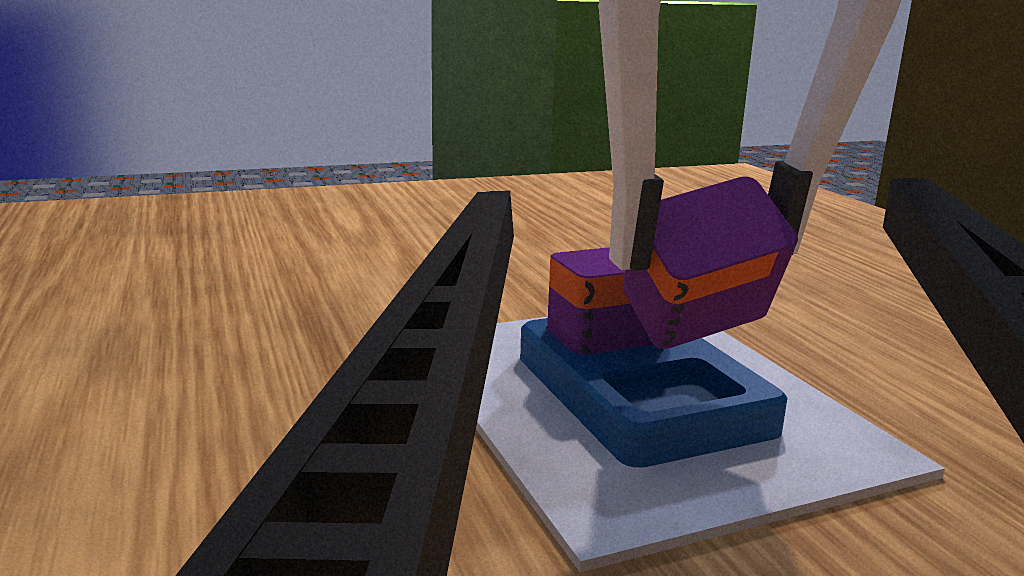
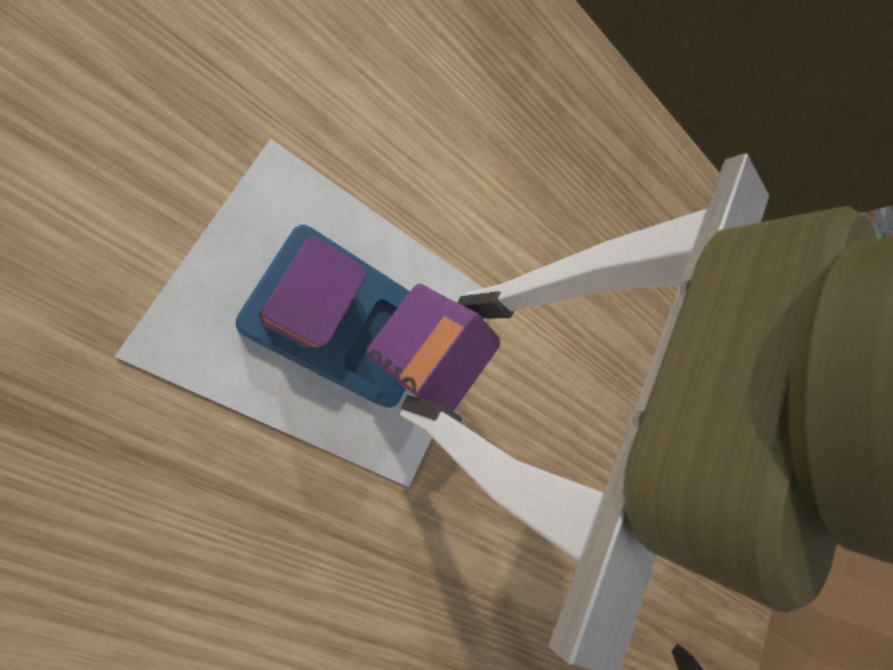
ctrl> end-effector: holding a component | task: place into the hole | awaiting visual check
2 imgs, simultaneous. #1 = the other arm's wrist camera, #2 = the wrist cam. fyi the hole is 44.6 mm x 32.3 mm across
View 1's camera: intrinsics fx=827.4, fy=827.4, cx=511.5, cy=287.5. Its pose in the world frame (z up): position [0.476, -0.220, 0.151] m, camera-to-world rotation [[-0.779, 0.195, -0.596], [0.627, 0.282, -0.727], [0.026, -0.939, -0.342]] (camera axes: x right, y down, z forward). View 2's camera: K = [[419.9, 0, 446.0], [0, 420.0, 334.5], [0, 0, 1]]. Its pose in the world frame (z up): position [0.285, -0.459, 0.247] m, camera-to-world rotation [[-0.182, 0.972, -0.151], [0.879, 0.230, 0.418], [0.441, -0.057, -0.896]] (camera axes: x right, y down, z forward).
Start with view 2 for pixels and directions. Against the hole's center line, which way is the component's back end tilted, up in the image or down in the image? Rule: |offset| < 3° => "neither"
down
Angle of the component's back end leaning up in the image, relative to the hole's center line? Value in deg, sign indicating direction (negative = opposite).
-30.0
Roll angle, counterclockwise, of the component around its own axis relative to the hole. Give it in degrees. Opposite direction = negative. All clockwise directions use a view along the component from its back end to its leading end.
-2.3
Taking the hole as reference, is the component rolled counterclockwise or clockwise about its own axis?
clockwise
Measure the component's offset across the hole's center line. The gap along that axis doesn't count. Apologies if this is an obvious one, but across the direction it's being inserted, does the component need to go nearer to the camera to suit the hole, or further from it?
nearer
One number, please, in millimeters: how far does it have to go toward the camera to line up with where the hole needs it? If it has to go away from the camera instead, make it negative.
+2.9 mm
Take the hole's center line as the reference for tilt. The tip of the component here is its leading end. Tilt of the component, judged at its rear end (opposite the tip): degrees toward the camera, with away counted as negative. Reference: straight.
-16.9°
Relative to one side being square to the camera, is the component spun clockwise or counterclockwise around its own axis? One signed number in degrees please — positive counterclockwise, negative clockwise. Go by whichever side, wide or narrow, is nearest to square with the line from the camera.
-3.6
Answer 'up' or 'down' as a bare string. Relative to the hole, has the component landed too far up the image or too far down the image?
up
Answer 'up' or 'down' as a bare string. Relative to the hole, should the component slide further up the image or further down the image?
down
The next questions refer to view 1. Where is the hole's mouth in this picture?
(672, 382)
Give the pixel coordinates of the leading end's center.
(694, 298)
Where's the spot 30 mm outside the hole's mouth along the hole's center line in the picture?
(680, 304)
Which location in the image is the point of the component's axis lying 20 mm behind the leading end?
(704, 263)
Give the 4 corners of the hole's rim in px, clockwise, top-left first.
(596, 372), (699, 356), (752, 392), (641, 413)
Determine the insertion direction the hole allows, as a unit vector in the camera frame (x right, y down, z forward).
[-0.03, 0.94, 0.34]
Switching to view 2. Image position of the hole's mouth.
(385, 344)
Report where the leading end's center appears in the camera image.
(408, 330)
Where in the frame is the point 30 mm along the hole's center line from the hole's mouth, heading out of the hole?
(403, 342)
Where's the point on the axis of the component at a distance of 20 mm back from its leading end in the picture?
(433, 348)
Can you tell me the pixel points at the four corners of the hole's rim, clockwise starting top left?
(379, 296), (425, 325), (391, 393), (340, 366)
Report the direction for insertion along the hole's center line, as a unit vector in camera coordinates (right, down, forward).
[-0.44, 0.06, 0.90]
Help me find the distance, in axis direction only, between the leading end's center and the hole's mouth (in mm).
31.1
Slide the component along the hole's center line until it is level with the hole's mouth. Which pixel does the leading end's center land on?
(388, 334)
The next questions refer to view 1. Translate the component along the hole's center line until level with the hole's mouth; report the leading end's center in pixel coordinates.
(685, 378)
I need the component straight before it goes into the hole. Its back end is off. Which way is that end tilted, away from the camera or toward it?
Toward the camera.
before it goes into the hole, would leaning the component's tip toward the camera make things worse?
no
